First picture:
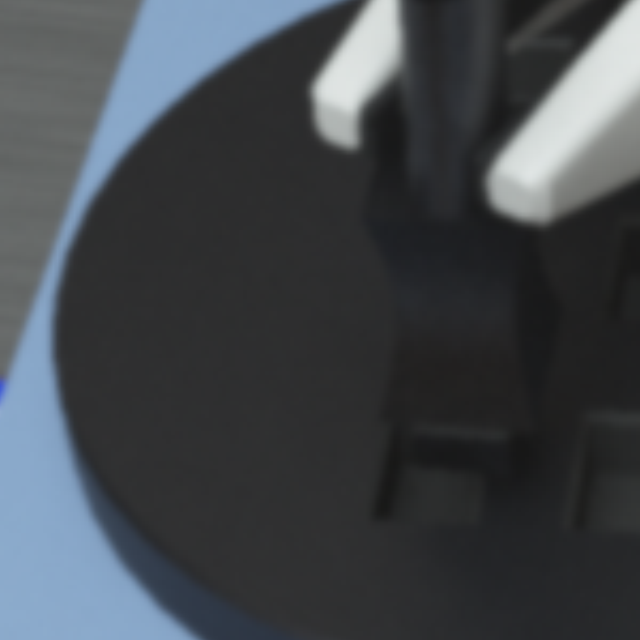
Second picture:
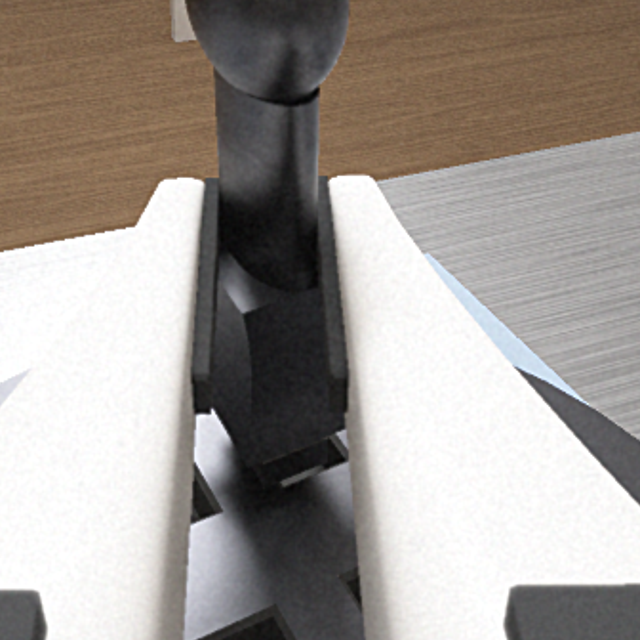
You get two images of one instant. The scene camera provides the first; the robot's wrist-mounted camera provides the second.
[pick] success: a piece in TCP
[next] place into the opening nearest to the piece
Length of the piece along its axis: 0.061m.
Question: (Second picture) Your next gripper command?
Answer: Shift the piece 2 mm to the right and 4 mm away from the viewer. Then slide it straight in.

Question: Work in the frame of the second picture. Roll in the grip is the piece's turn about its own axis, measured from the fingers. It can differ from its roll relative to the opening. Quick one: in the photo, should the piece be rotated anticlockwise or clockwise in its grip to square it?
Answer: It should be rotated clockwise in its grip.
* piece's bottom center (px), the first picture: (475, 423)
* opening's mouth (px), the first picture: (431, 463)
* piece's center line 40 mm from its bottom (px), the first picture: (452, 22)
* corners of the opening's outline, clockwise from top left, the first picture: (394, 408), (491, 412), (469, 519), (369, 514)
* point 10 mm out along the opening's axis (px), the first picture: (420, 372)
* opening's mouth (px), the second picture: (288, 430)
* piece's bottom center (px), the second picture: (270, 437)
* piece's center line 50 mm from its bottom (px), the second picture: (263, 37)
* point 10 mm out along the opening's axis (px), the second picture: (291, 367)
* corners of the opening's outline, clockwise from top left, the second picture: (233, 405), (293, 383), (347, 457), (283, 482)
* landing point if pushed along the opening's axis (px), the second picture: (270, 454)
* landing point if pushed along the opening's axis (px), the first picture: (478, 446)
